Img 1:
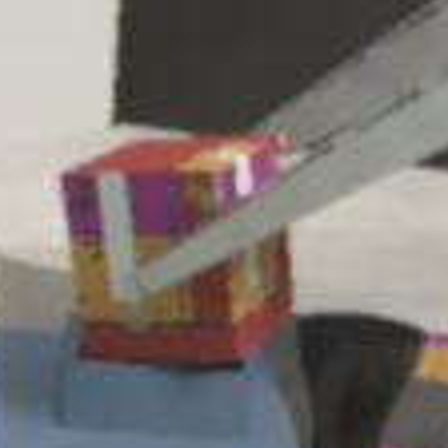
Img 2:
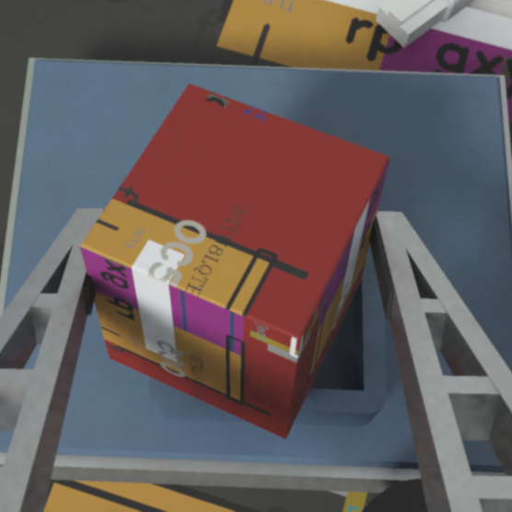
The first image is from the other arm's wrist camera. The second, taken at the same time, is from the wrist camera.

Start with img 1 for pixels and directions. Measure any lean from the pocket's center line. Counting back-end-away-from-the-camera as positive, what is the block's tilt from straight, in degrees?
-2 degrees
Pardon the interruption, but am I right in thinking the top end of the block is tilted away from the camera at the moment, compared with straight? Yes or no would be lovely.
No
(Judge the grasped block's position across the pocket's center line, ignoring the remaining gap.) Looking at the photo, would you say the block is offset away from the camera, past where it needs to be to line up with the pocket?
No
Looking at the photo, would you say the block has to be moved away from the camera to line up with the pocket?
Yes
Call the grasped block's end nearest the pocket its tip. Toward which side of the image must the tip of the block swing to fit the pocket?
Left
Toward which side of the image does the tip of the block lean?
Right
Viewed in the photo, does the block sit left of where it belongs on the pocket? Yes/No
No
